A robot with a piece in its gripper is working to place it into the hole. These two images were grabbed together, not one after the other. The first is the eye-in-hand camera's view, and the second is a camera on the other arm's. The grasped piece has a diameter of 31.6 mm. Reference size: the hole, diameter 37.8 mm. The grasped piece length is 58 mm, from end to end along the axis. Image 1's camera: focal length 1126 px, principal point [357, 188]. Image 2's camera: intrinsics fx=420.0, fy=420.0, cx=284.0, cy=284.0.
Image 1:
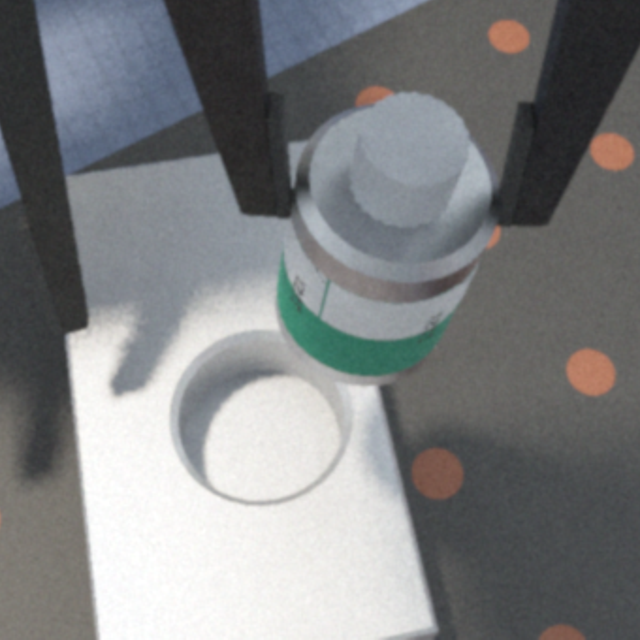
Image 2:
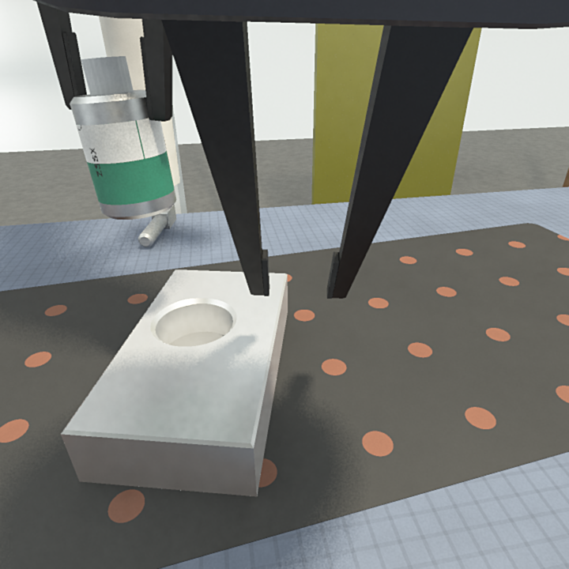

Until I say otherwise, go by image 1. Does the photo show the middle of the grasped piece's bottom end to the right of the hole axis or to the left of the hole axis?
right

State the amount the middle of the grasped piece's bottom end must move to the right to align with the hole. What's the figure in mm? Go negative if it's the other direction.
-18.3

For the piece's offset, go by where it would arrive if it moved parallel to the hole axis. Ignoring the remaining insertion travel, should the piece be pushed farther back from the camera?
No.

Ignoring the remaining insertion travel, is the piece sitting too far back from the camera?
Yes.

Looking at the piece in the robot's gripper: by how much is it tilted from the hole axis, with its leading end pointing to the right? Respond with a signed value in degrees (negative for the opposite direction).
-4

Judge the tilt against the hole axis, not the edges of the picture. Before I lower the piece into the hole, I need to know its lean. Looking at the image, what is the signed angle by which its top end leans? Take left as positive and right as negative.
-4°

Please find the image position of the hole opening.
[261, 414]

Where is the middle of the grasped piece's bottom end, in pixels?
[359, 309]

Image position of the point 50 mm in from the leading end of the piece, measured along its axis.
[405, 168]

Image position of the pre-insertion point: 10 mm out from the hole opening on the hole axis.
[261, 398]

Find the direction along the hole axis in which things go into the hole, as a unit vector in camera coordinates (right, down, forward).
[-0.07, 0.51, 0.86]

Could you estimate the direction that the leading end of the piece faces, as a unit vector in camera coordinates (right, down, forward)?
[-0.13, 0.51, 0.85]

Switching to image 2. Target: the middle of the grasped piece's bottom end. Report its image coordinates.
[140, 209]

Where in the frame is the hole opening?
[194, 320]

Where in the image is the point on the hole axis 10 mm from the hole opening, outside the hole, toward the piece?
[191, 303]

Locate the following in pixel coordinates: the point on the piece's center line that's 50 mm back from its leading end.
[109, 82]

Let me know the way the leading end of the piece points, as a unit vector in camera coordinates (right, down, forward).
[0.08, 0.88, 0.47]

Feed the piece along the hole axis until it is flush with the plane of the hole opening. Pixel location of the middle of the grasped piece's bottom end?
[160, 315]

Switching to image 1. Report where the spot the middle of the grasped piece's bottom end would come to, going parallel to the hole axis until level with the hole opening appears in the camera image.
[342, 412]

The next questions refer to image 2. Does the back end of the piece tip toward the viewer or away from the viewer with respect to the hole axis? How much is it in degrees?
away, 2 deg

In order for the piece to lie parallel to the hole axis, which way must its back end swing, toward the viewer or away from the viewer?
toward
